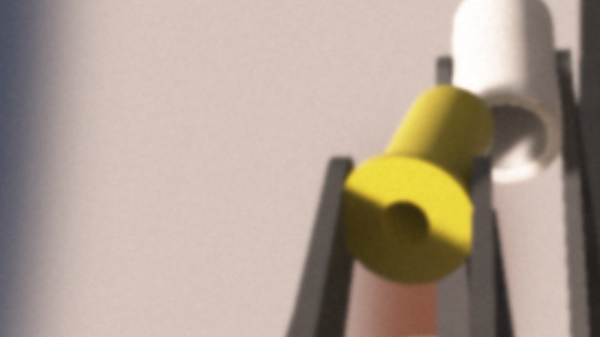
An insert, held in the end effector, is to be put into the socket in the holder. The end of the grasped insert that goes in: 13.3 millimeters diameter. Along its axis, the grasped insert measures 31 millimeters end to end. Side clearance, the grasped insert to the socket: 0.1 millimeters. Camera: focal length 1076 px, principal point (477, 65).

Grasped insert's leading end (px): (451, 125)
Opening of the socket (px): (506, 140)
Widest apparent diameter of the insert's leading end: 87 px
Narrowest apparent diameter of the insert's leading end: 78 px
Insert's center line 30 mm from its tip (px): (407, 217)
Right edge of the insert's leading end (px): (494, 128)
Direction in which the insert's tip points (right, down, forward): [0.16, -0.34, 0.93]
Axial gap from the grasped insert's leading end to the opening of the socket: 4.6 mm
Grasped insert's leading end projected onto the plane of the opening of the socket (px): (452, 107)
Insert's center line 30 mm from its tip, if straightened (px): (445, 268)
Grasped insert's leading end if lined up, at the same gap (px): (506, 158)

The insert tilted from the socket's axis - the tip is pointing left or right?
Right

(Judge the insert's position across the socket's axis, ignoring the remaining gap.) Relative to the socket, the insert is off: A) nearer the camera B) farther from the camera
A

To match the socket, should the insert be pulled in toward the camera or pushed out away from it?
Pushed out

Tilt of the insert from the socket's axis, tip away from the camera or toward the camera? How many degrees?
Away, 15 degrees

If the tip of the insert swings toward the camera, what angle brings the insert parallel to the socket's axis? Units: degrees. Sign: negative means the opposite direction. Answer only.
15
